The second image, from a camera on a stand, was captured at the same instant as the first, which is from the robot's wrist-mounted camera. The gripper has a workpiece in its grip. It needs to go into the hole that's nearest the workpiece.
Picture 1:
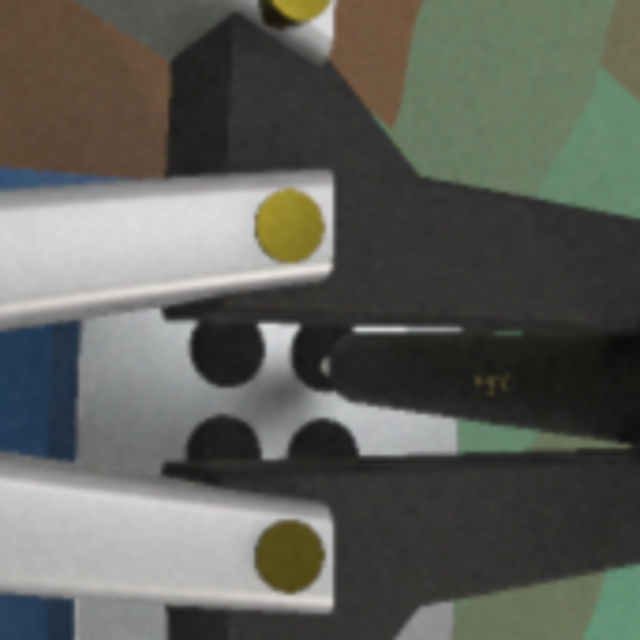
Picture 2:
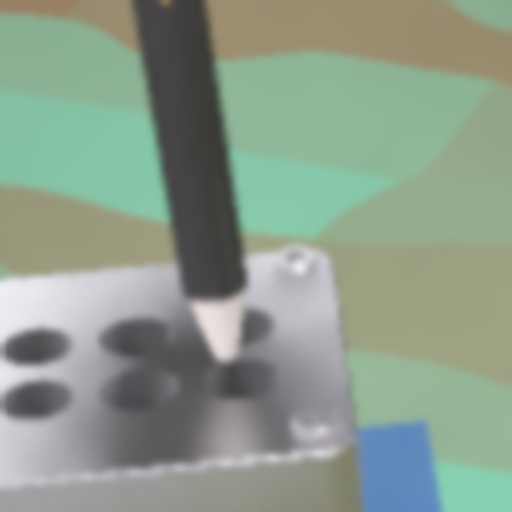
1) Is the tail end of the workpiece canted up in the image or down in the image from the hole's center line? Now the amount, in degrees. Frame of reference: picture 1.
down, 3°
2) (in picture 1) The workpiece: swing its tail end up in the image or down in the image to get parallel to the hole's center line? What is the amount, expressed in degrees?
up, 3°
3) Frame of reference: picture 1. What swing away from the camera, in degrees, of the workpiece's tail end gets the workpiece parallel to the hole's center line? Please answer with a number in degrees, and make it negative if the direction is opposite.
-2
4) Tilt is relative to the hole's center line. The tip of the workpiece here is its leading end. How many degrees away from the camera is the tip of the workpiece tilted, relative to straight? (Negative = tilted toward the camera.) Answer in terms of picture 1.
-2°
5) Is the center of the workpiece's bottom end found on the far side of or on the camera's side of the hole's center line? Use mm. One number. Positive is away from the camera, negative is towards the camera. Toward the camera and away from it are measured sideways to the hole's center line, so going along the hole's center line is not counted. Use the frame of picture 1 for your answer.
-0.8
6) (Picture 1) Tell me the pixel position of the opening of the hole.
[326, 353]
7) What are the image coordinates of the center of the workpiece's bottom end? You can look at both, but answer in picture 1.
[323, 364]
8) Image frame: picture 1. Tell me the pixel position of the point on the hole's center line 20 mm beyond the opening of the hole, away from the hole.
[376, 348]
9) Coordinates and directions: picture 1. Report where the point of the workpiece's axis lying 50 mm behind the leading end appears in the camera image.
[487, 377]
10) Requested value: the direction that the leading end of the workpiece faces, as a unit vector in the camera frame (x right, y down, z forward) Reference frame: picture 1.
[-0.56, -0.05, 0.83]
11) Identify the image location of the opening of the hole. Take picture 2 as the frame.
[241, 378]
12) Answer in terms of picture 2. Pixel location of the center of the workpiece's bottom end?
[230, 376]
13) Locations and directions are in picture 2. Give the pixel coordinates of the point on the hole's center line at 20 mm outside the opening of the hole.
[227, 247]
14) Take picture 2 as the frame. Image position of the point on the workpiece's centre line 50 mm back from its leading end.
[174, 35]
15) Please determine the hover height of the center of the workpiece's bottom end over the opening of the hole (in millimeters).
0.2 mm
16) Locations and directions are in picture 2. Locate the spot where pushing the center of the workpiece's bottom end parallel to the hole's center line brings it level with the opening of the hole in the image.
[230, 378]
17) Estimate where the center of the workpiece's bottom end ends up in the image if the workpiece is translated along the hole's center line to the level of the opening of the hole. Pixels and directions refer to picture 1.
[322, 364]
